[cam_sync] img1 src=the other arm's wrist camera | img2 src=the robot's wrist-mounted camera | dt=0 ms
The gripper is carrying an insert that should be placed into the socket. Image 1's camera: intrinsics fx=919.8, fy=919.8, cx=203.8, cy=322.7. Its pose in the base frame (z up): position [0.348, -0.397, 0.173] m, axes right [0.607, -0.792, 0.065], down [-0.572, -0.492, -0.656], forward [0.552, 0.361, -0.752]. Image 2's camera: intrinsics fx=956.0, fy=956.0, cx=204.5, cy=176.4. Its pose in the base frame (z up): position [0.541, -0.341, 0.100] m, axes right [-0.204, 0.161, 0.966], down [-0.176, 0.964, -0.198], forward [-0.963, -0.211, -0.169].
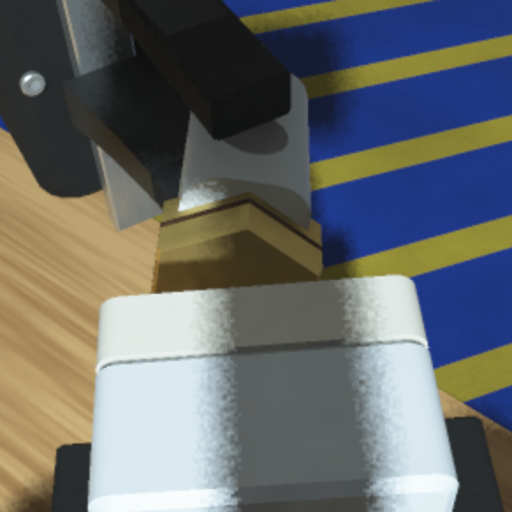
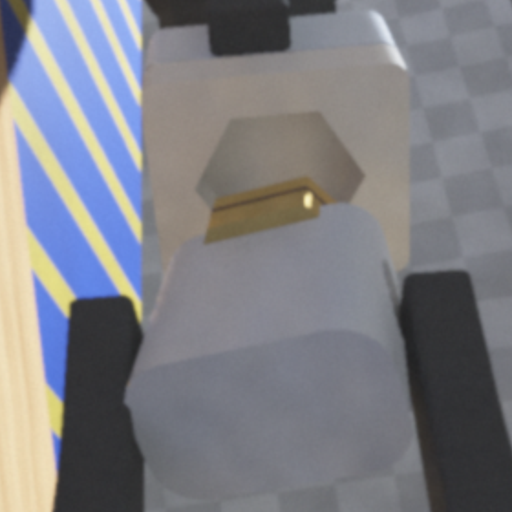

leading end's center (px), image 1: [232, 296]
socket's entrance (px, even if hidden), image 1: [262, 385]
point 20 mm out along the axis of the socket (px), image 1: [252, 260]
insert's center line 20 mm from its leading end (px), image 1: [238, 200]
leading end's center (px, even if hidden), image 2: [285, 254]
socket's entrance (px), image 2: [279, 182]
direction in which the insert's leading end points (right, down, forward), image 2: [0.13, -0.40, 0.91]
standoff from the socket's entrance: 14.3 mm
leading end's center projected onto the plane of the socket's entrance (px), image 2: [278, 201]
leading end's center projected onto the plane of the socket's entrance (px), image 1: [237, 388]
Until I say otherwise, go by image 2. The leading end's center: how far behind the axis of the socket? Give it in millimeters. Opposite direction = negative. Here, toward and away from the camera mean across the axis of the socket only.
2.9
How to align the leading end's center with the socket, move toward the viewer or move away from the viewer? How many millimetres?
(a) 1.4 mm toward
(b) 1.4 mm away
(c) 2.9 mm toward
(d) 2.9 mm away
c
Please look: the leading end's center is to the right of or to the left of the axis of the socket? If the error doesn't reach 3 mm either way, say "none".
none
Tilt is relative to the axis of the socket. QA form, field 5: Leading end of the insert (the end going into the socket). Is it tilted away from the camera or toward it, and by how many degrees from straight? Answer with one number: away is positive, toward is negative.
5°
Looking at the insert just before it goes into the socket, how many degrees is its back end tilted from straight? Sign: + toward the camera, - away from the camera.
+5°
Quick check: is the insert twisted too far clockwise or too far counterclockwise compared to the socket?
counterclockwise
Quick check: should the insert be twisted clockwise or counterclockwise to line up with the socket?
clockwise
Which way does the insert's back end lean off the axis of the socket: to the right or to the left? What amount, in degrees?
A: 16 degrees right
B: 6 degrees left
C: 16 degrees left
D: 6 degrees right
B
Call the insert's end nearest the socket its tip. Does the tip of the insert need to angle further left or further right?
Further left
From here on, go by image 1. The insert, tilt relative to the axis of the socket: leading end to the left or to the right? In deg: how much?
4 degrees left
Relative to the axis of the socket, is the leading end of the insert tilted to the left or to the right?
left
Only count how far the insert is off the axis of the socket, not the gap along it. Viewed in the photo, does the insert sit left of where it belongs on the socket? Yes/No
Yes
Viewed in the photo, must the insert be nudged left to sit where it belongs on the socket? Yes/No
No
